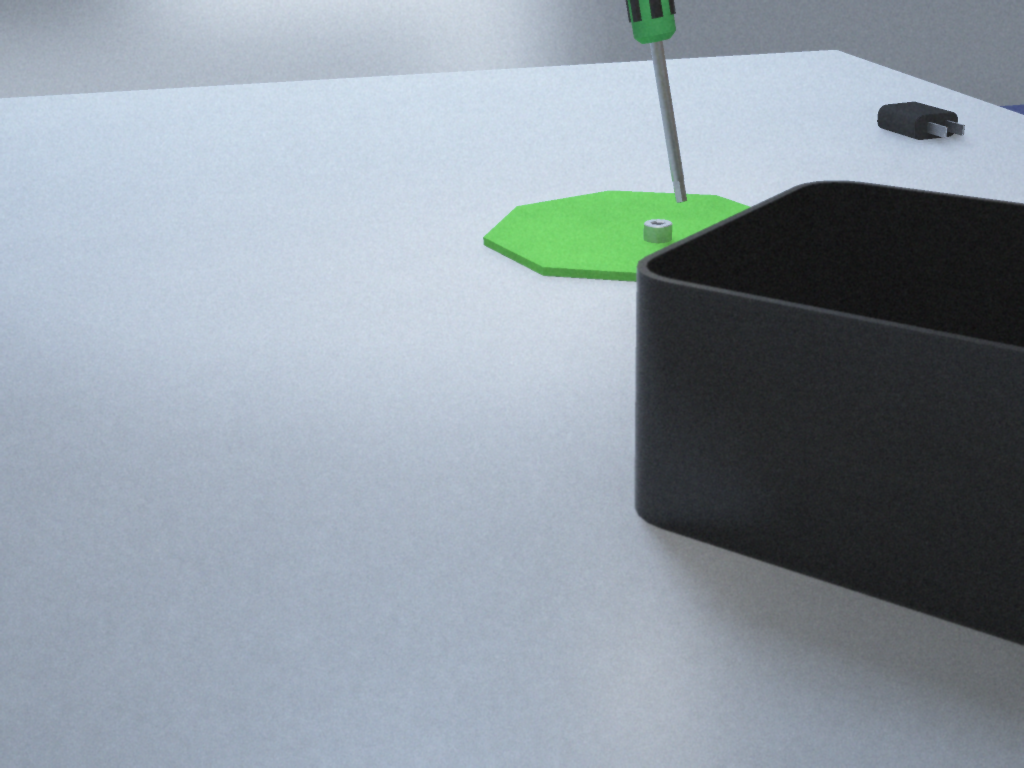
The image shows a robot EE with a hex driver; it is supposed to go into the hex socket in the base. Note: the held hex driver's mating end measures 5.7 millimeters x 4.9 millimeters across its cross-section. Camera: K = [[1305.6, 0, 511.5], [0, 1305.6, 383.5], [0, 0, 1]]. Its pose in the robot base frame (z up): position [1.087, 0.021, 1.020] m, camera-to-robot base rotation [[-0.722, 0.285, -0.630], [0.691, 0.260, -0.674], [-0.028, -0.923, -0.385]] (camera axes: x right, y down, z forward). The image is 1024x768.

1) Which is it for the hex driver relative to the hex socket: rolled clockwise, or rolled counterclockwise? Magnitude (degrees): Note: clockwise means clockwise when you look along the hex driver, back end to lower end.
Can't tell exactly from this view: somewhere between 30° clockwise and 8° counterclockwise. A closer look or another angle would help.
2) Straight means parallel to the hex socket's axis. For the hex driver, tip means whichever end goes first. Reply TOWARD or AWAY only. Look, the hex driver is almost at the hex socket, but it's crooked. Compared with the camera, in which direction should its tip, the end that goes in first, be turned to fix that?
AWAY
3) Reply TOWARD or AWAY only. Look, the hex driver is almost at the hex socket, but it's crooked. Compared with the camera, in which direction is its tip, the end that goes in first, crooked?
TOWARD
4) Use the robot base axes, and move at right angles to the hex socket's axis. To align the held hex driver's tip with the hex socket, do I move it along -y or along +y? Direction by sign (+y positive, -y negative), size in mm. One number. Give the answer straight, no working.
-7.2
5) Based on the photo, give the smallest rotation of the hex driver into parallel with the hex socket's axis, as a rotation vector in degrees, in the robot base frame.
[-11, -3, 0]
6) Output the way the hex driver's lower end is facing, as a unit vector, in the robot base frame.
[-0.05, 0.19, -0.98]
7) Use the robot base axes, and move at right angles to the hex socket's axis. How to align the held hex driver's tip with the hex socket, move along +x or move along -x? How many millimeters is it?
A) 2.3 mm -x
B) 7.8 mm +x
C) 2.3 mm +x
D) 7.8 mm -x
B
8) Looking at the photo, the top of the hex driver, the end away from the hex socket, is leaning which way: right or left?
left
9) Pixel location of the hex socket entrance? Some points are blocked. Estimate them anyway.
[658, 222]
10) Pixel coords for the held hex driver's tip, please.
[681, 201]
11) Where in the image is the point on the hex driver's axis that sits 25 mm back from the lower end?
[673, 147]
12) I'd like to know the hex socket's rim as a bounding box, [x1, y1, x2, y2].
[651, 221, 664, 224]
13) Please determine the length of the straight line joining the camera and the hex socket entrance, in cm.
60.9 cm
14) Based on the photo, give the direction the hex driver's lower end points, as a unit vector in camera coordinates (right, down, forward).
[0.19, 0.94, 0.28]
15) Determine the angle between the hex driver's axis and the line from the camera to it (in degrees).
80
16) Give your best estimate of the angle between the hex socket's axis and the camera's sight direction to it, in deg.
74
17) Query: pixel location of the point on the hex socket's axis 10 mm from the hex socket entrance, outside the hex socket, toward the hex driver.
[658, 201]
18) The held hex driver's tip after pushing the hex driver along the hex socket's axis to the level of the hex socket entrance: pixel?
[681, 222]
